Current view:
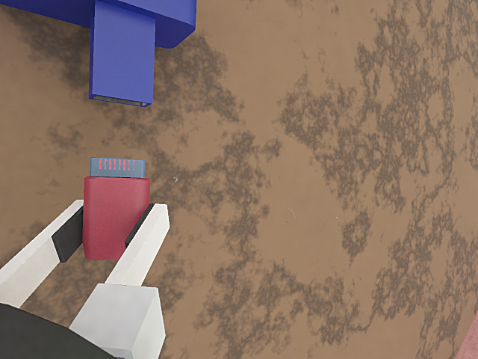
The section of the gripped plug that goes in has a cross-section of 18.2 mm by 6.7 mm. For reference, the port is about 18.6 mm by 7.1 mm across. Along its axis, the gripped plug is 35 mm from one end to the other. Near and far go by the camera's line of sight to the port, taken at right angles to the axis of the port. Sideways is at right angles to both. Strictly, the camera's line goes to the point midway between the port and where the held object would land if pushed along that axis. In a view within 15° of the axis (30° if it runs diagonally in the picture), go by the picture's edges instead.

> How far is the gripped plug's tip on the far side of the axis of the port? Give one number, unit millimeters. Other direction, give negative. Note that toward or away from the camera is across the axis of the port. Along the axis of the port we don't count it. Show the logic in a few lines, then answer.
Tip at [119, 158], port at [120, 101]
Gap along the axis ≈ 22.4 mm
Pushed straight in, it lands at [121, 96]
Its miss has a component of 5.1 px toward the camera
Scale that way ≈ 0.55 px/mm
Offset = 5.1 / 0.55 = 9.3 mm
So: -9.3
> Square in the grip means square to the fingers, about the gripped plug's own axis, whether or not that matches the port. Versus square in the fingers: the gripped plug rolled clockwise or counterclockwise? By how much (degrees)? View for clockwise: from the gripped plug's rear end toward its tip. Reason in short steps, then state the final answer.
Across its tip, its midline runs from [91, 157] to [145, 159]
Square in the fingers, that would run from [94, 157] to [143, 159]
So it's rolled about 18° clockwise
So: Clockwise, 18°
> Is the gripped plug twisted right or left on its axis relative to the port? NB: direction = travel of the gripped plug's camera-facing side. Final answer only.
Left
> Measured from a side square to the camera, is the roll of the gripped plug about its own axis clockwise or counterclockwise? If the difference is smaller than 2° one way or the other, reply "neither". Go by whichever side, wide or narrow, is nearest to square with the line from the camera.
Counterclockwise
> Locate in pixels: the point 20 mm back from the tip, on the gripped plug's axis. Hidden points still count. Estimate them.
[117, 213]
